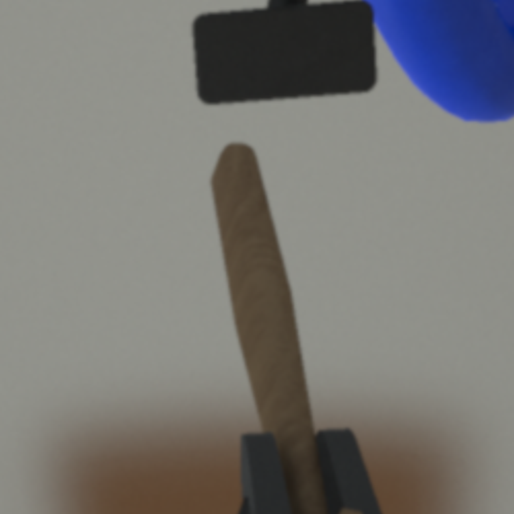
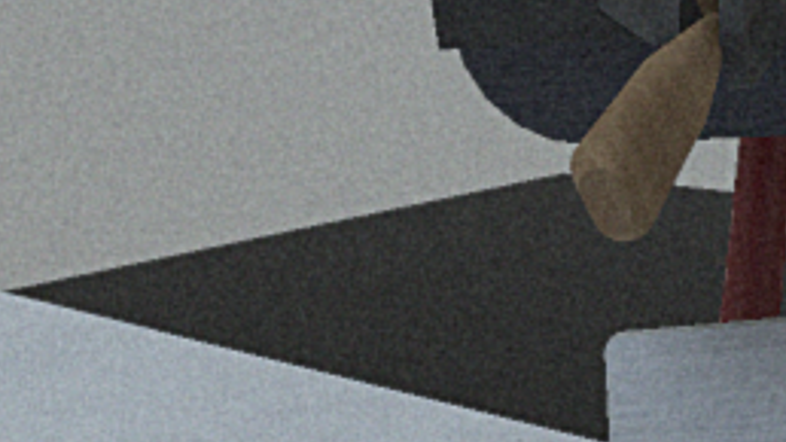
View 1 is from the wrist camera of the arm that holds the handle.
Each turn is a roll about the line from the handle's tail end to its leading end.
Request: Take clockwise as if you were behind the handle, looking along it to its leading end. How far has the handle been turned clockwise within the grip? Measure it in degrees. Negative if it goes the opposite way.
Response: +19
